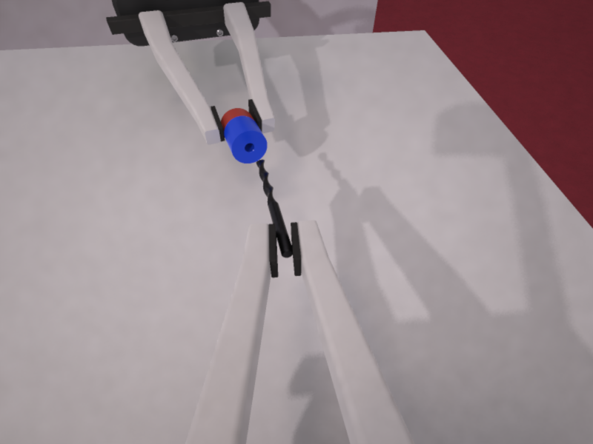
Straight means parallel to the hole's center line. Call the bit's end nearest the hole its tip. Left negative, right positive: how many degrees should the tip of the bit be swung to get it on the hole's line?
-7°

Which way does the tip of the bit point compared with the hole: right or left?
Right

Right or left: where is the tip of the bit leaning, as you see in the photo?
right

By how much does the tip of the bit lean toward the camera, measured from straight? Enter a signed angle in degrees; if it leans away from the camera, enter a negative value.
-4°

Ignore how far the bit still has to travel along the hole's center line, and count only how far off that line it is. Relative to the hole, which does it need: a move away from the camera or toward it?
toward

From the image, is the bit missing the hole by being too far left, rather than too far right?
No

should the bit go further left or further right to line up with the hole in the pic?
further left

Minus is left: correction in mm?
-1.3 mm
